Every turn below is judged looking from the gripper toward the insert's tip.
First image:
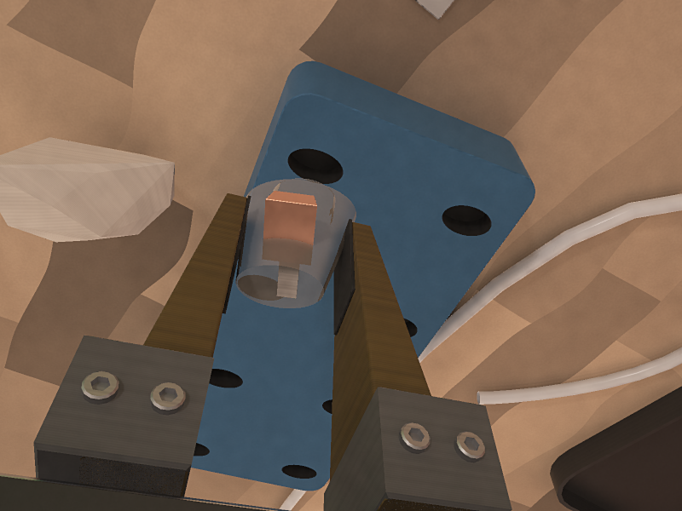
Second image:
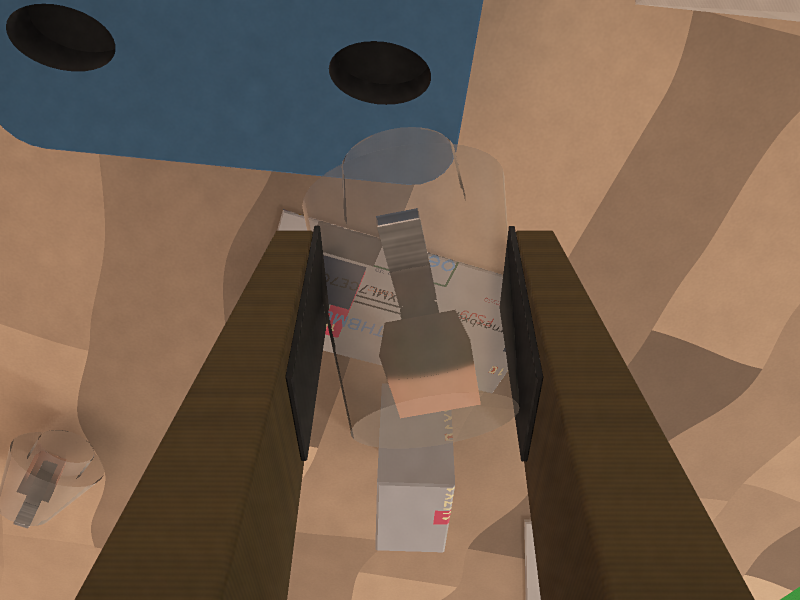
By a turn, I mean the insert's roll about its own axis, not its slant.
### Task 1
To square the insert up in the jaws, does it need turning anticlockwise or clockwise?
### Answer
Clockwise
